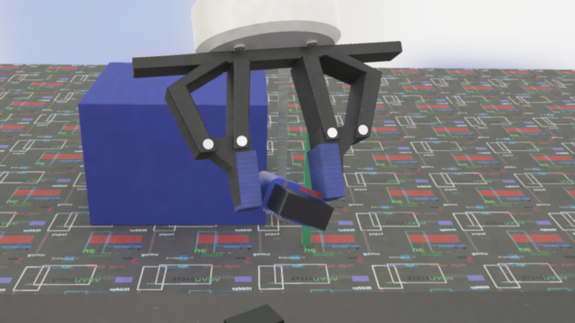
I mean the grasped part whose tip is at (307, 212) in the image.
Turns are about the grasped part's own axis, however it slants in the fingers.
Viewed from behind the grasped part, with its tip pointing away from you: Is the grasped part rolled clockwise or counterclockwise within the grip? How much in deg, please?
counterclockwise, 26.4 deg
